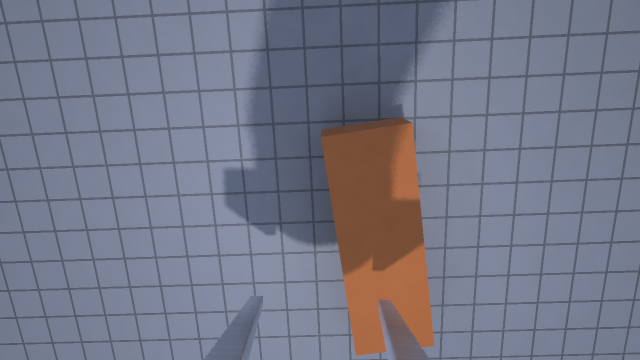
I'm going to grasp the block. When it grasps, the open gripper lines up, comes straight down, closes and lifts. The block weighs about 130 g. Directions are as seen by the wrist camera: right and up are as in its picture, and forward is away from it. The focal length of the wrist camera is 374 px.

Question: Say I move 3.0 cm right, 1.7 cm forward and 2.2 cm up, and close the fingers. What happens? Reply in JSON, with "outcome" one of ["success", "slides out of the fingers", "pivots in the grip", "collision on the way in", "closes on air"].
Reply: {"outcome": "closes on air"}
